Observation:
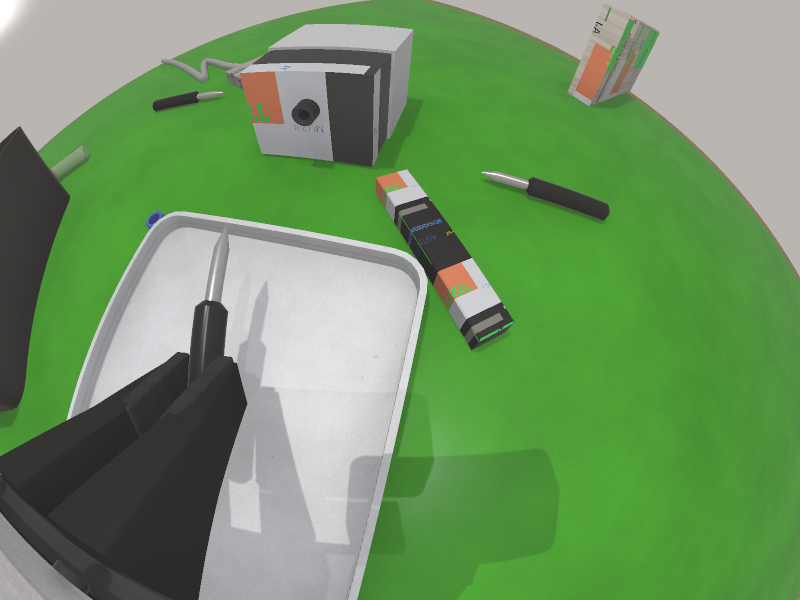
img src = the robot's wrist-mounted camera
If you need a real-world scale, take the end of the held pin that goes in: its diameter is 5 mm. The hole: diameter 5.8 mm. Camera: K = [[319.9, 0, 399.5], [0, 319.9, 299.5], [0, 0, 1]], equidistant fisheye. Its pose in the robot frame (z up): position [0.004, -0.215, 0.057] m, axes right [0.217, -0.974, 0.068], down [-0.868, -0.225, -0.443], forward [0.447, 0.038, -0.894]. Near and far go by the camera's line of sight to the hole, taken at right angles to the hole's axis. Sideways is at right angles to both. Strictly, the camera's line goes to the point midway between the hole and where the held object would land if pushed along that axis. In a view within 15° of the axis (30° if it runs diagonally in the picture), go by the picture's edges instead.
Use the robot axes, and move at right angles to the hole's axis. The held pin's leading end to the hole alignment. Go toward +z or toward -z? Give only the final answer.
-z
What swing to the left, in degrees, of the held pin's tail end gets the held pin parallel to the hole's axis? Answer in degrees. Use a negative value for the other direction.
+17
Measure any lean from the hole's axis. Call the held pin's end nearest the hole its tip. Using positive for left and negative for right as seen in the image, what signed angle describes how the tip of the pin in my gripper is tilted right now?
17°
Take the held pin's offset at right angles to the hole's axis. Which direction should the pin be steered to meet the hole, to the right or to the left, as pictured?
It should be steered to the left.
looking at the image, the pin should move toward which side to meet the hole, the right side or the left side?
the left side
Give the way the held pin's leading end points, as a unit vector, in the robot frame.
[0.95, 0.22, 0.20]
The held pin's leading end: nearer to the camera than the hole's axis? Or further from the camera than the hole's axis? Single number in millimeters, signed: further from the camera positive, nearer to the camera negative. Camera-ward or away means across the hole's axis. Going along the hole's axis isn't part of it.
-3
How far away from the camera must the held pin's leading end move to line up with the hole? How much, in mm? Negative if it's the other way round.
+3
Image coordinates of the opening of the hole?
(302, 116)
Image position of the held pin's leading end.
(226, 226)
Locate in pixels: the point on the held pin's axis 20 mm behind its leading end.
(214, 288)
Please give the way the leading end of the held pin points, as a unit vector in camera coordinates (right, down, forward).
[0.00, -0.97, 0.26]
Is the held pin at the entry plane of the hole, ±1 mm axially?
No
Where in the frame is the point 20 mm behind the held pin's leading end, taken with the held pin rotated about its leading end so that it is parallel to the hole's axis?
(196, 281)
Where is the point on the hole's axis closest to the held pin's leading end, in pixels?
(221, 229)
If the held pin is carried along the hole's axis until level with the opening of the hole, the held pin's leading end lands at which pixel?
(308, 112)
